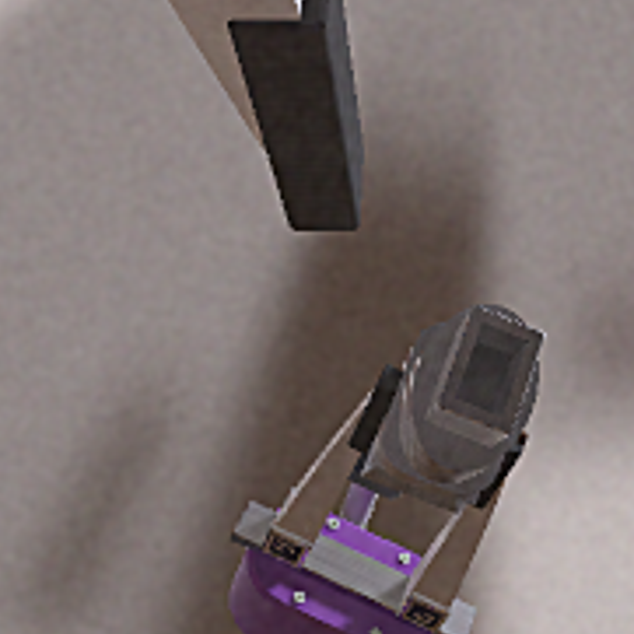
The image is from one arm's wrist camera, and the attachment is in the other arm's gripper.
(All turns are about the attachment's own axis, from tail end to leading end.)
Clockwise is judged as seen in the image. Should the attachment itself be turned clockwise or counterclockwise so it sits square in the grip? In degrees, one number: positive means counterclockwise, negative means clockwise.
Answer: -4.4
